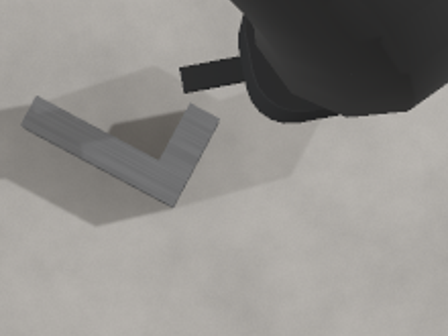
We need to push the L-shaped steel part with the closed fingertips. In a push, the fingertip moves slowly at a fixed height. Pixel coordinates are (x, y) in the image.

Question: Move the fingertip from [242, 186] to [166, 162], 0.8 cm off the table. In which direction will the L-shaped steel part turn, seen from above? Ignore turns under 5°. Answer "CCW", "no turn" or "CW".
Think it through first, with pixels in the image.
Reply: In the image, it goes mostly left.
The center of mass is at [129, 150].
The push's line passes through the center of mass.
Pushing left, through the center of mass, slides it with almost no turn.
Answer: no turn
